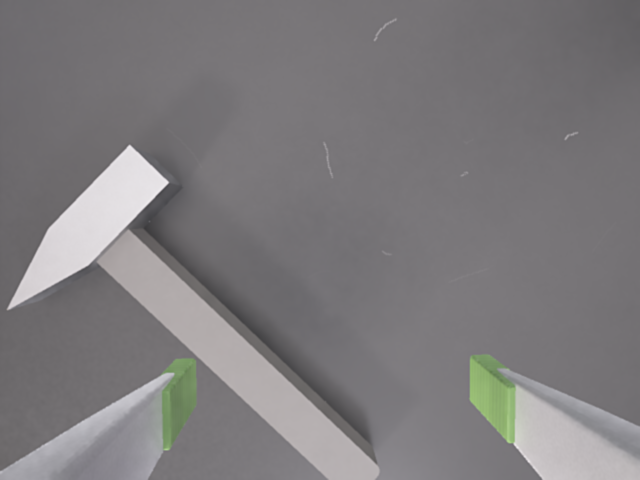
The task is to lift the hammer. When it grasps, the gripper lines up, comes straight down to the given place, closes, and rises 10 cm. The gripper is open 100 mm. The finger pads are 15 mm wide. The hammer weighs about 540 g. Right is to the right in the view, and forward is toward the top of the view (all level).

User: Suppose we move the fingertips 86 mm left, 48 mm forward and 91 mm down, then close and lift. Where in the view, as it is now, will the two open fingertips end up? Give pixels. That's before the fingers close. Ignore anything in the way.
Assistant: (83, 239) and (261, 238)

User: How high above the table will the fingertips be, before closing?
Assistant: 7 mm

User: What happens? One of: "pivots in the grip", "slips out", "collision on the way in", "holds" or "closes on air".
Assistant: collision on the way in

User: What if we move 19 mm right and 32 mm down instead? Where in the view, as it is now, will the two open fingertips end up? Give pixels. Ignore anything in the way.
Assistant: (258, 353) and (482, 350)

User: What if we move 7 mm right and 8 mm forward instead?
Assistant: (217, 359) and (489, 356)

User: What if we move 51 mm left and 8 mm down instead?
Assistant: (65, 375) and (329, 371)

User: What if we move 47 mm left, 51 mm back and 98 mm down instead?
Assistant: (161, 405) and (329, 402)

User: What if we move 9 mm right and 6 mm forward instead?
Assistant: (222, 364) and (494, 360)

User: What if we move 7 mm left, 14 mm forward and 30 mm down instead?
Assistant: (198, 323) and (428, 321)

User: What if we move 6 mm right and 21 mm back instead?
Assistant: (213, 438) and (484, 433)
